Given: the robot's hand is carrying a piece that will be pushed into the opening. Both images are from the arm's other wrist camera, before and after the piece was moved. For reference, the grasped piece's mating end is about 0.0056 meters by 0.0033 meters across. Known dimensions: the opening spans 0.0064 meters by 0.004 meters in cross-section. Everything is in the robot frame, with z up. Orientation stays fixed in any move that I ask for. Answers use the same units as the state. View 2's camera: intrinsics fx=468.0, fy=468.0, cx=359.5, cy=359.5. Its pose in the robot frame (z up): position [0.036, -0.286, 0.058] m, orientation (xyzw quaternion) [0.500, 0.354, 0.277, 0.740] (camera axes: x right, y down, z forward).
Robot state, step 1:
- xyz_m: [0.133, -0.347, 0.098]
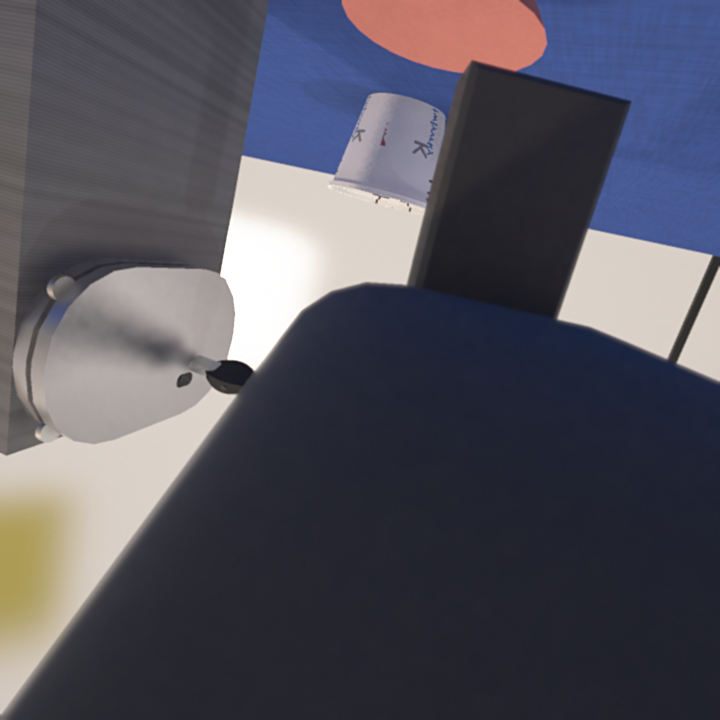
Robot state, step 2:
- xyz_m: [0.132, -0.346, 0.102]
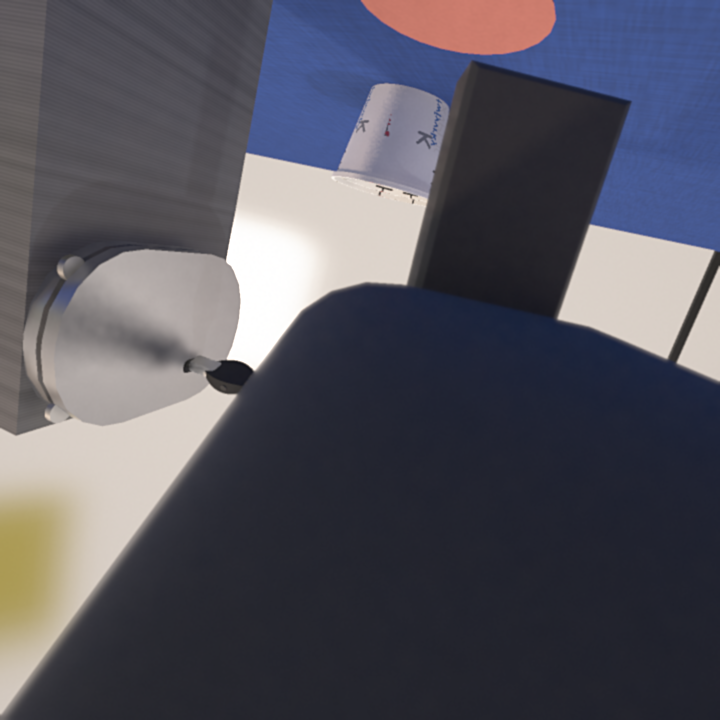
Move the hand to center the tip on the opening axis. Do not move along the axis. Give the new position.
[0.131, -0.346, 0.103]
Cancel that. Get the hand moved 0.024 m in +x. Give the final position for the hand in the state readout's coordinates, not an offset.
[0.156, -0.346, 0.102]
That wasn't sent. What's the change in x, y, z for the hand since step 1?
[-0.001, 0.001, 0.004]
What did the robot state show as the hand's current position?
[0.132, -0.346, 0.102]
